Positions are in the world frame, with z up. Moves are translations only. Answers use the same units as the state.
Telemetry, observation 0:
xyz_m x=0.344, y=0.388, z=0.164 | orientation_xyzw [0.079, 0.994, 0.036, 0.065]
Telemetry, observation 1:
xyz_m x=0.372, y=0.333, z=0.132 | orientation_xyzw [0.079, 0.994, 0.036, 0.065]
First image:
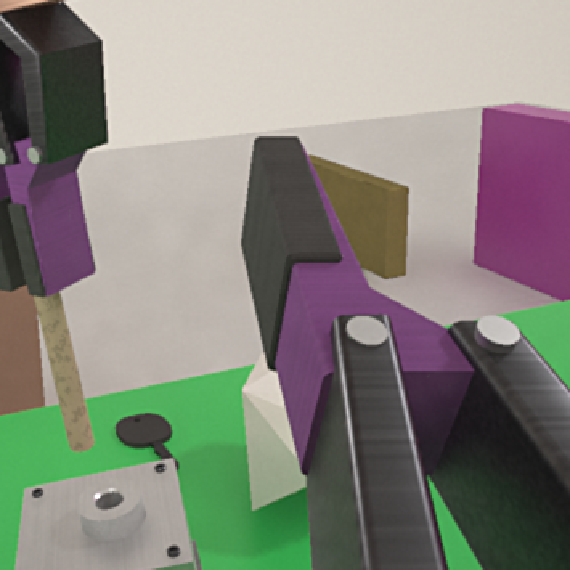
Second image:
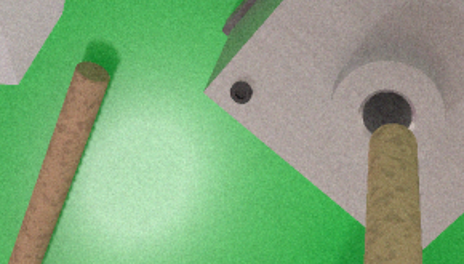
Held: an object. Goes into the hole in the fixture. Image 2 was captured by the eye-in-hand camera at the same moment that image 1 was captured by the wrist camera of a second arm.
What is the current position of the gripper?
x=0.372, y=0.333, z=0.132

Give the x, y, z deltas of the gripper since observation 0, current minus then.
x=0.028, y=-0.055, z=-0.032
